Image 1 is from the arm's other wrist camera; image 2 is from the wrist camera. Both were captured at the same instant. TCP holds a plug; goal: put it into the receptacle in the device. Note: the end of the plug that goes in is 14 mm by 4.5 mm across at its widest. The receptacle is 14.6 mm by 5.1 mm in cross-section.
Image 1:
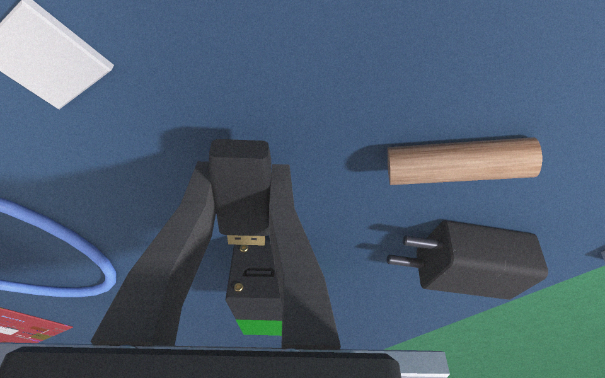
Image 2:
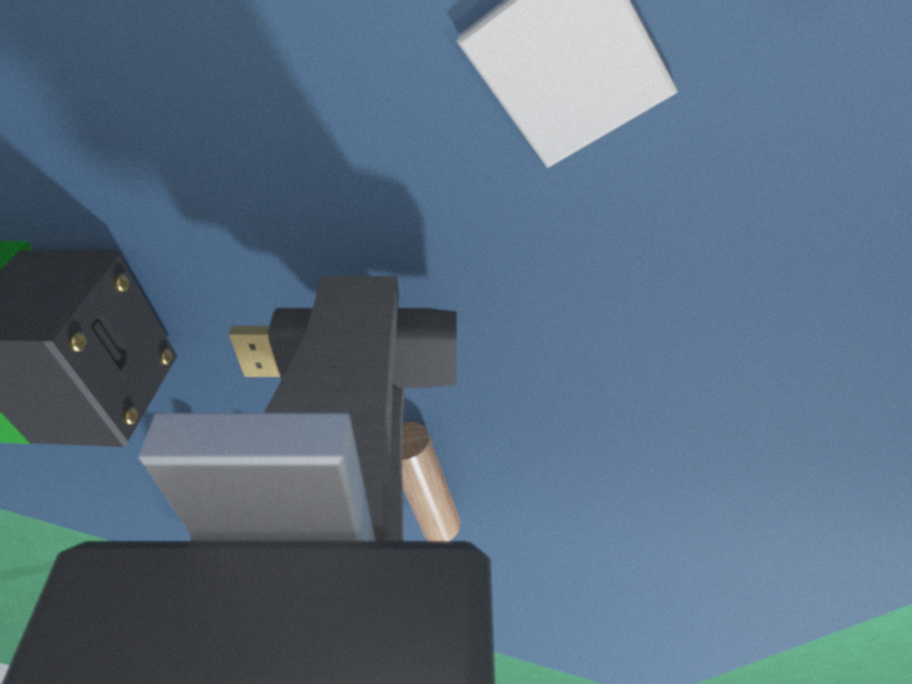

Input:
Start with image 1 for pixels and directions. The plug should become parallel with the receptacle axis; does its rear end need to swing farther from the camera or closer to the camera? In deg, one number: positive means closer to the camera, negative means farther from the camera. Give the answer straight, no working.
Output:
4

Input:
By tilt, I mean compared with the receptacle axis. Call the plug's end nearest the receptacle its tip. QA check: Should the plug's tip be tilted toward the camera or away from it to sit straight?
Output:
The tip should be tilted 4° away from the camera.

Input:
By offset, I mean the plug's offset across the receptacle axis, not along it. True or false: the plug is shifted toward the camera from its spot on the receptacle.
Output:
True

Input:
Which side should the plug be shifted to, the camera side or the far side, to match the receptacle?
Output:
The far side, 1.5 mm.

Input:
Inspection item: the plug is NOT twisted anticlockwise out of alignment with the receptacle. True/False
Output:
False

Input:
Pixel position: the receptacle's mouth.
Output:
(258, 271)

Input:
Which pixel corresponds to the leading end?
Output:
(246, 240)

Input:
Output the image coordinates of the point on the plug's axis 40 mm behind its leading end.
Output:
(240, 168)

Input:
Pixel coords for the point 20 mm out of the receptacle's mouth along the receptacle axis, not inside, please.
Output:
(252, 250)

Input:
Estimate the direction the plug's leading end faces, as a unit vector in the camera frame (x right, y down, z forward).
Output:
[-0.05, 0.67, 0.74]

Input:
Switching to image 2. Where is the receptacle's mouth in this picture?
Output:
(111, 341)

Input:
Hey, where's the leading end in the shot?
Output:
(238, 348)

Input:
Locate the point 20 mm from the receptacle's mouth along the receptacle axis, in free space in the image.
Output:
(191, 342)

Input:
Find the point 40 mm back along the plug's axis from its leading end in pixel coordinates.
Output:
(419, 348)

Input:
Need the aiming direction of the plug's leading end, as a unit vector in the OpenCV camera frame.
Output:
[-1.00, 0.00, 0.00]

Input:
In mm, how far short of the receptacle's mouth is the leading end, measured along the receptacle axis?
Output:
31.9 mm

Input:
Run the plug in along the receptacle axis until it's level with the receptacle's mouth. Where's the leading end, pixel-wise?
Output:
(107, 346)

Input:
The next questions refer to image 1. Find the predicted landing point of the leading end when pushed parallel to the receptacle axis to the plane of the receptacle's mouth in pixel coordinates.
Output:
(258, 274)

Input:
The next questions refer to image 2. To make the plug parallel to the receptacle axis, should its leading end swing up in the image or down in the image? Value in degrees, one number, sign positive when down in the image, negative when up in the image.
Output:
-1
